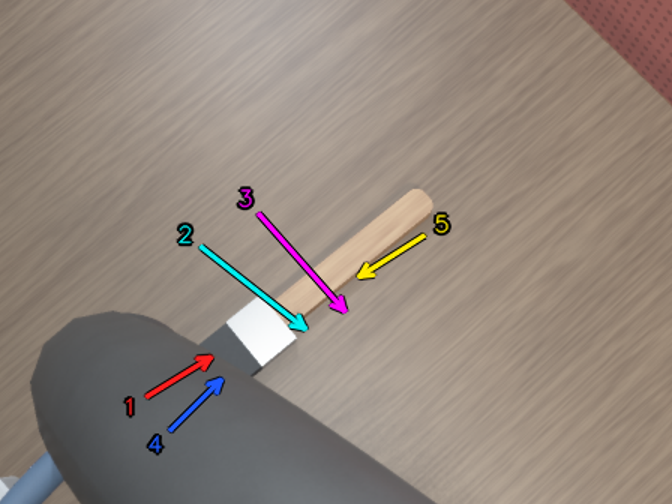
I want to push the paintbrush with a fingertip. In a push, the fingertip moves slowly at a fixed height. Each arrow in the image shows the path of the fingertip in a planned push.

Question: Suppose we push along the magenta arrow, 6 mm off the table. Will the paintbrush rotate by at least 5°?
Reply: Yes.
